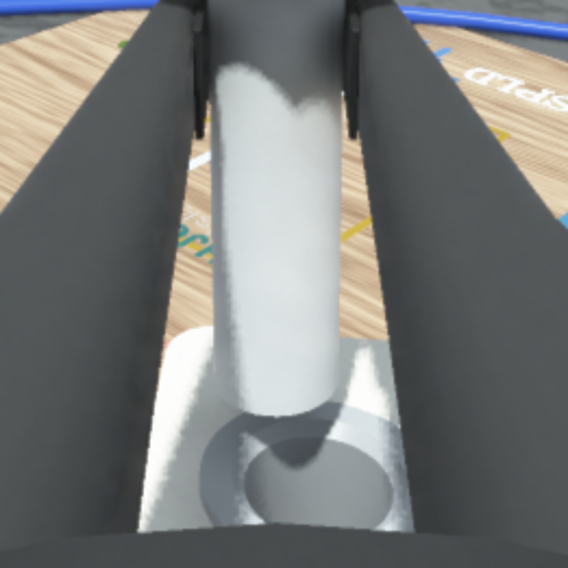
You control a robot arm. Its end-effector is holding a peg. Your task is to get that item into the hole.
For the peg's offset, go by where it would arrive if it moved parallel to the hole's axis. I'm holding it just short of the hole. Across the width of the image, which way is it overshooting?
To the left.
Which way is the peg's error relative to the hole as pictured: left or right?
Left
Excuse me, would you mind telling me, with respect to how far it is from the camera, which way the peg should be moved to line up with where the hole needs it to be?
Nearer the camera
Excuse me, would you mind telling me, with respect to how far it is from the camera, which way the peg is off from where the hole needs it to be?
Too far from the camera
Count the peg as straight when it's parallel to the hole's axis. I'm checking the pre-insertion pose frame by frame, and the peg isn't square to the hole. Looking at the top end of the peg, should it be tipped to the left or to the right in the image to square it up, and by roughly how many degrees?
To the right, about 4°
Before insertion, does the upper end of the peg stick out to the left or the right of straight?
left
